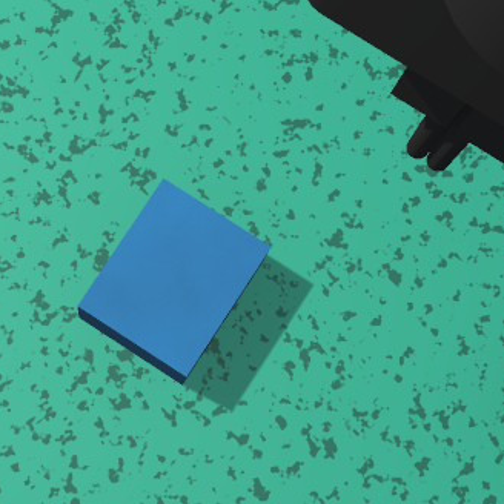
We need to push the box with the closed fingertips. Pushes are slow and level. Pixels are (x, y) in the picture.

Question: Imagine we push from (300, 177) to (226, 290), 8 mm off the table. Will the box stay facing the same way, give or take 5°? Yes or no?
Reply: No
